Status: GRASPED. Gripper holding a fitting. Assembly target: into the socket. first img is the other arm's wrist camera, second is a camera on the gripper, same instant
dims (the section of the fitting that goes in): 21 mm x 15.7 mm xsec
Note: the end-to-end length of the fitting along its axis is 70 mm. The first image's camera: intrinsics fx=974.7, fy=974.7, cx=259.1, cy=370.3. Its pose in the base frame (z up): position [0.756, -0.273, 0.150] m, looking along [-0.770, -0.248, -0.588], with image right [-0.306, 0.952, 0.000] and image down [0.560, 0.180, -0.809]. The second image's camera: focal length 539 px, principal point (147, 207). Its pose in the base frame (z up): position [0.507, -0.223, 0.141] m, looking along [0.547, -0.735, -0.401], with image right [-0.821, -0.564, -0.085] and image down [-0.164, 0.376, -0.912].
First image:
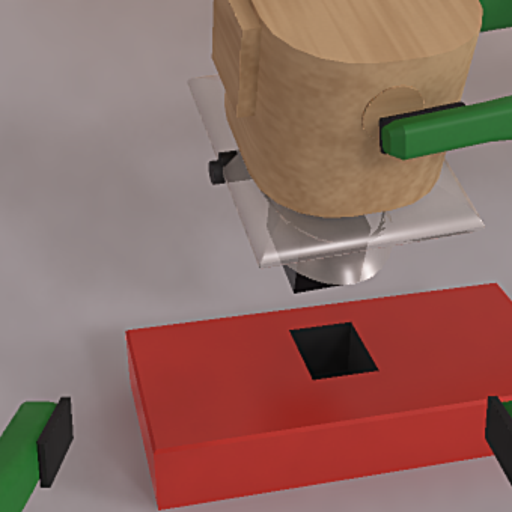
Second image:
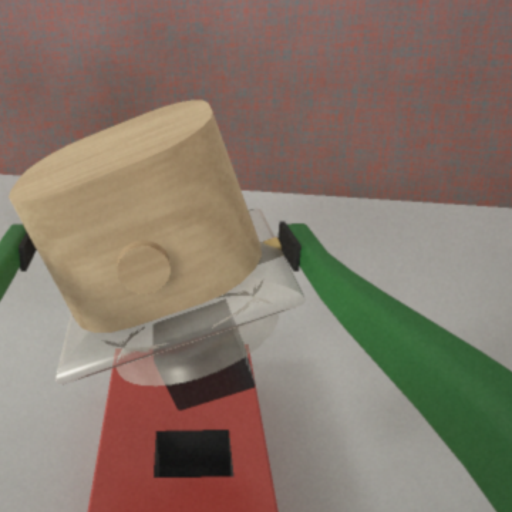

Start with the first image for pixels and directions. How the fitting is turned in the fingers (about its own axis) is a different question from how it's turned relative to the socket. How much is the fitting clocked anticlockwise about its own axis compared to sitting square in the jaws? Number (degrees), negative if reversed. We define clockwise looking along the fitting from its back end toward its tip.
0

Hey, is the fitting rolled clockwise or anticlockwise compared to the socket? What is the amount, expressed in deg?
anticlockwise, 3°

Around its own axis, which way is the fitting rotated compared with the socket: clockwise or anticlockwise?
anticlockwise

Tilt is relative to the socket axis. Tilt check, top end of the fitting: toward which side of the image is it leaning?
Right

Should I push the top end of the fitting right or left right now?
Left

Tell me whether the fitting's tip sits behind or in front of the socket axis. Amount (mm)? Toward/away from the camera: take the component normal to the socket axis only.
behind, 5 mm

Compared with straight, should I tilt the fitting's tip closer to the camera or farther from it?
Closer to the camera.

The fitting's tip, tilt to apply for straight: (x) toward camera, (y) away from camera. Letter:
x
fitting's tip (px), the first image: (311, 256)
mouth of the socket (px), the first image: (332, 349)
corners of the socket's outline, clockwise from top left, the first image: (288, 330), (351, 321), (379, 370), (312, 380)
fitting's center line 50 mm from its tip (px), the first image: (339, 73)
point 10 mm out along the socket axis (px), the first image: (334, 314)
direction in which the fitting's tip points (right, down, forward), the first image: [-0.06, 0.60, 0.80]
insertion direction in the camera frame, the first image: [0.00, 0.81, 0.59]
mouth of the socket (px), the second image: (192, 452)
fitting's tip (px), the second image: (214, 379)
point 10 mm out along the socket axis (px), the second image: (190, 425)
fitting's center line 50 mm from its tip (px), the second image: (143, 221)
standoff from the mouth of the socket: 22 mm
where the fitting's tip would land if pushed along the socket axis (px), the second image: (216, 440)
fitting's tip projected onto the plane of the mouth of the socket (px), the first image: (308, 336)

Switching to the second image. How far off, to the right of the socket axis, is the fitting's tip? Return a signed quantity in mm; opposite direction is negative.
7

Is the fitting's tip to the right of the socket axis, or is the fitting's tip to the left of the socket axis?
right
